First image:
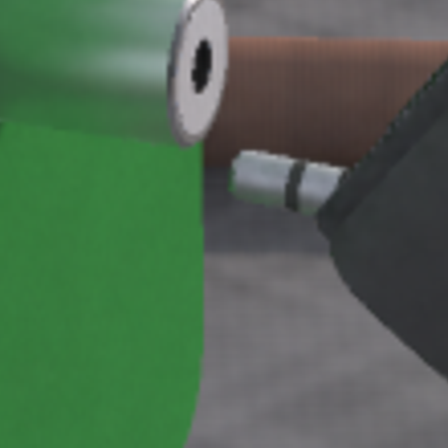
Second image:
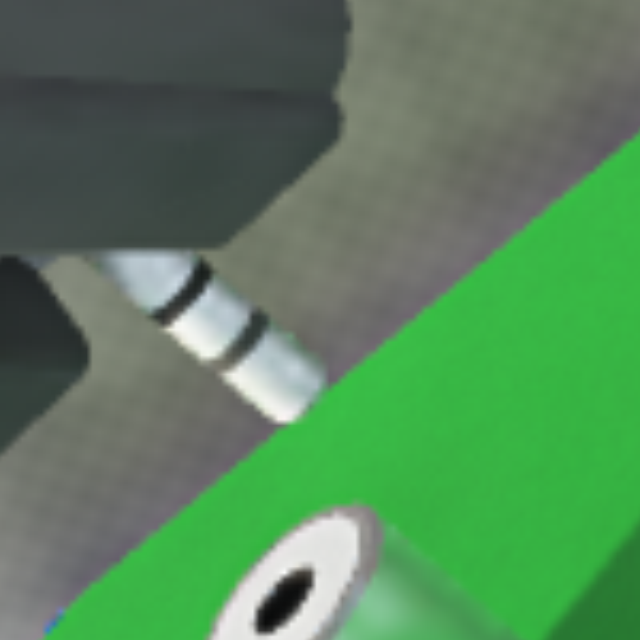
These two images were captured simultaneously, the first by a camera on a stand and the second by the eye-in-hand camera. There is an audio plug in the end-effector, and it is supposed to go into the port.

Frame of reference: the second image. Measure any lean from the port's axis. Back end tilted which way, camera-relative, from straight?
Away from the camera.

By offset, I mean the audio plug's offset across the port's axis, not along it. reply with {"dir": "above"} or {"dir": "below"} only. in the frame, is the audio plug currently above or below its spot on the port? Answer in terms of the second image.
{"dir": "above"}

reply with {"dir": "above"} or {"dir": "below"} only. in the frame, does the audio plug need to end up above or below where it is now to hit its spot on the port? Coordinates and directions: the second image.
{"dir": "below"}

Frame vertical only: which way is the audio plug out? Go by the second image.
Toward the top

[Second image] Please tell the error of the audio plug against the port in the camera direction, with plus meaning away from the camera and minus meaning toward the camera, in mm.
+2 mm

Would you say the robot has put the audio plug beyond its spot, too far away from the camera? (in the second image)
Yes
